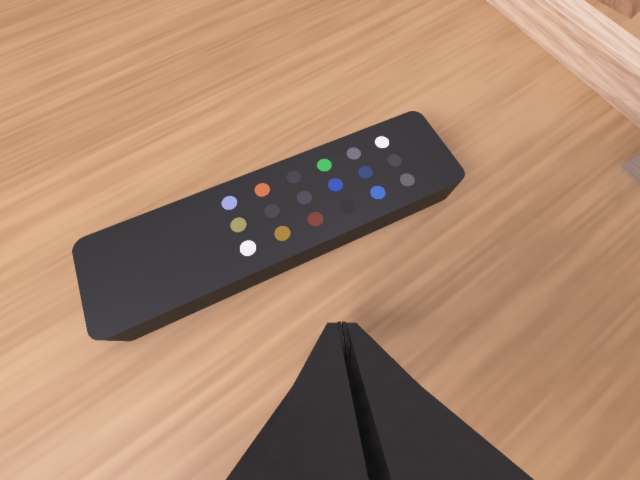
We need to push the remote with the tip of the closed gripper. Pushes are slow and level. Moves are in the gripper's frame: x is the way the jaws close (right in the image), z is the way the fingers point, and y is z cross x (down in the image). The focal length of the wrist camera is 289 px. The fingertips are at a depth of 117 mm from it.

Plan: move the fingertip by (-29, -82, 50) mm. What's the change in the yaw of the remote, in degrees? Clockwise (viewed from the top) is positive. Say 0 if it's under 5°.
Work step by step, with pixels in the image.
The push goes from (341, 339) to (281, 143).
In the image, it goes mostly up.
The center of mass is at (282, 216).
The push's line passes right of the center of mass.
Pushing up, right of the center of mass, turns it counterclockwise.
Answer: -37
